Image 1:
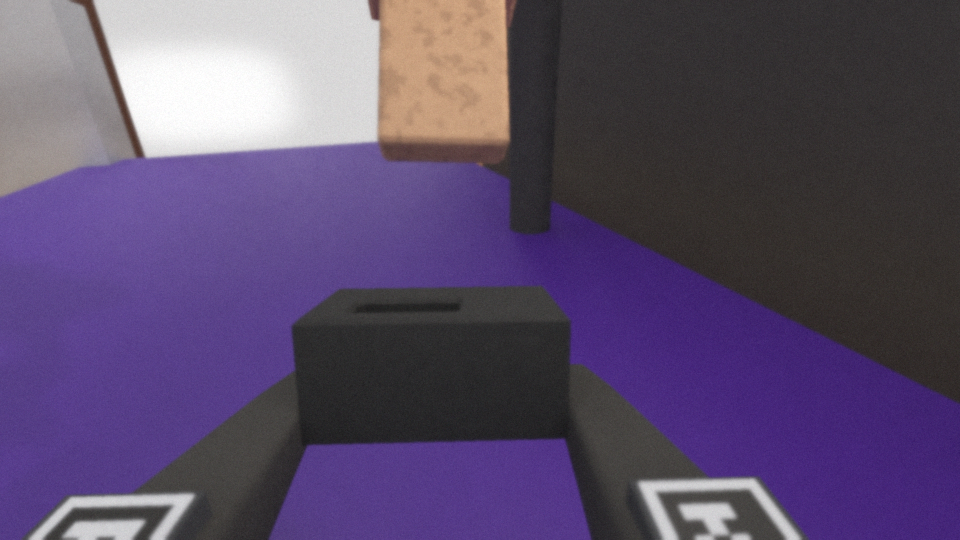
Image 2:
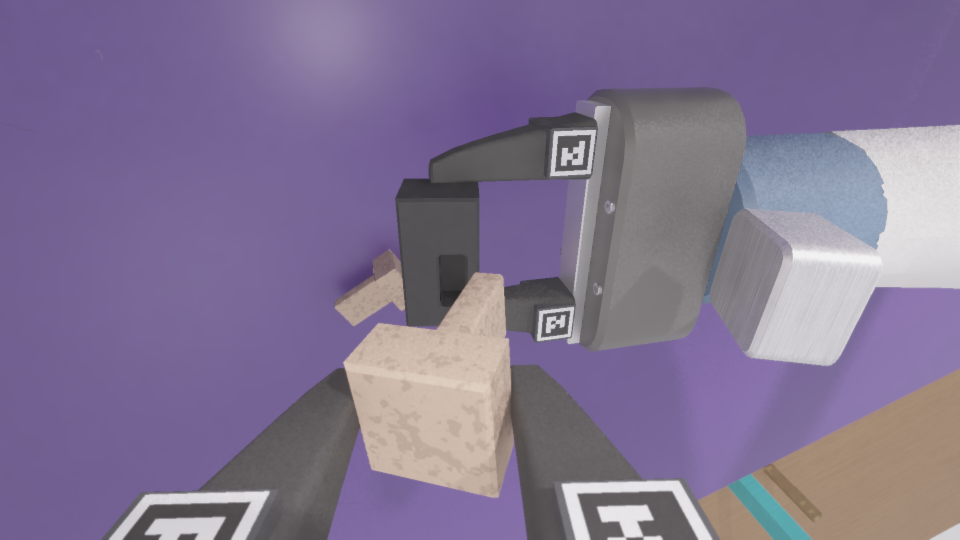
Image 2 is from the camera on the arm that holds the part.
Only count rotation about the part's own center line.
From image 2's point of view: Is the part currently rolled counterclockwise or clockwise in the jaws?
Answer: counterclockwise
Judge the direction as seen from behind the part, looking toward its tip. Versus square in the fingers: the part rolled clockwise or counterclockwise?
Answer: counterclockwise
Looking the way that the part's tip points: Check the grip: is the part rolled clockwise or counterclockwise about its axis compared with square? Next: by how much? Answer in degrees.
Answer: 4.3 degrees counterclockwise
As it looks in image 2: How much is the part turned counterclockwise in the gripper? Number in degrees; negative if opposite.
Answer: 4.3
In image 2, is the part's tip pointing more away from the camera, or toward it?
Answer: away
